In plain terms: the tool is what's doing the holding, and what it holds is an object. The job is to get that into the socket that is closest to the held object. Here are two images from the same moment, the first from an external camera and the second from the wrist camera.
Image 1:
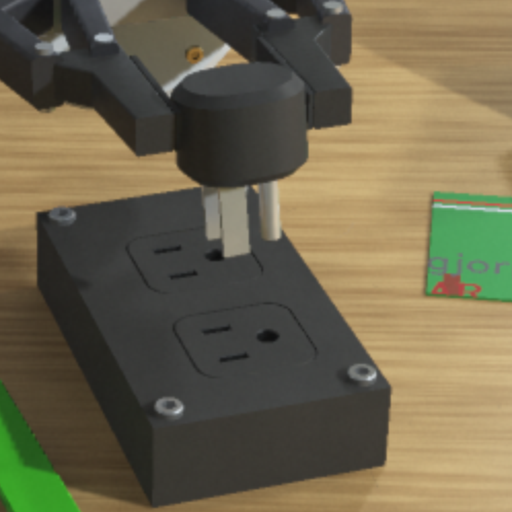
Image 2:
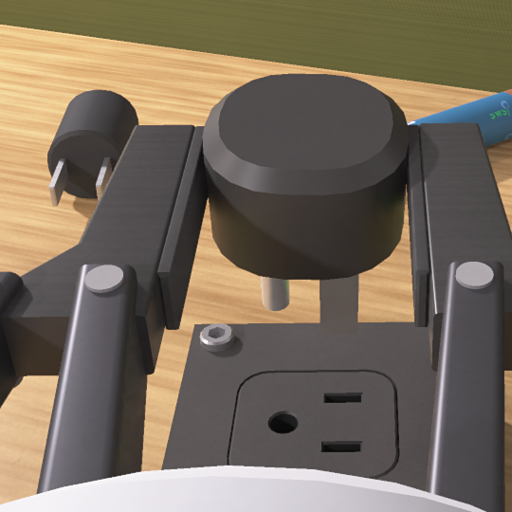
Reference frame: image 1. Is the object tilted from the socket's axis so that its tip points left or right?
Right

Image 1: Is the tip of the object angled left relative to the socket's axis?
No

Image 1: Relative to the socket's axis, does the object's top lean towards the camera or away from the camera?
Away

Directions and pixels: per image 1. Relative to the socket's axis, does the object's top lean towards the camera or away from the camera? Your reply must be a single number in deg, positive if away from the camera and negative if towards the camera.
10
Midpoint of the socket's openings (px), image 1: (244, 339)
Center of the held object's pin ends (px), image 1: (247, 242)
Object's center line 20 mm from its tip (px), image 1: (242, 164)
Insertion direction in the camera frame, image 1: [0.02, 0.83, 0.56]
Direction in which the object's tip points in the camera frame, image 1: [0.10, 0.91, 0.39]
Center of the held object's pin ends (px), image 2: (310, 302)
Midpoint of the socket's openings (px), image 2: (315, 421)
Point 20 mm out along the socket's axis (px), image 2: (311, 337)
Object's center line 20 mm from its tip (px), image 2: (308, 220)
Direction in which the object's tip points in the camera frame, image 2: [-0.04, 0.76, 0.65]
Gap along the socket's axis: 27.8 mm
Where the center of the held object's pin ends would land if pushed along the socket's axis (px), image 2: (315, 422)
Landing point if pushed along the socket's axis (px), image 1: (244, 339)
